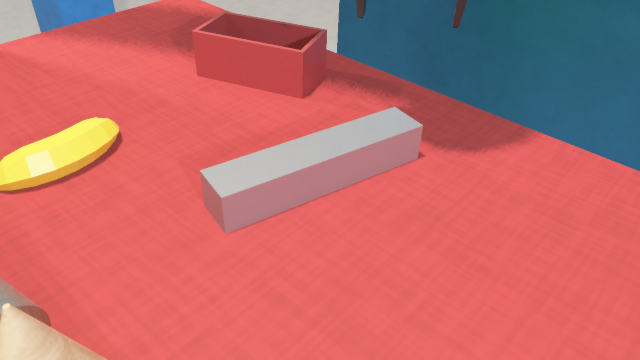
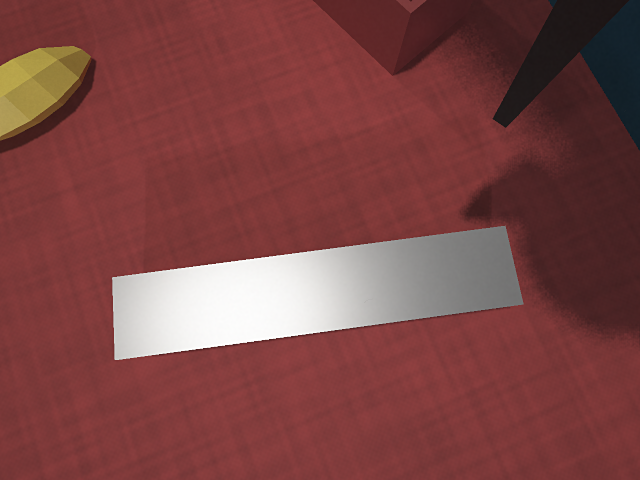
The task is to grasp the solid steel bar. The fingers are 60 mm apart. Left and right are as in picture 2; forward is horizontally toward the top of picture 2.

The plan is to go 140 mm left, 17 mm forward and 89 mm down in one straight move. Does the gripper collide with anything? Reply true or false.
true
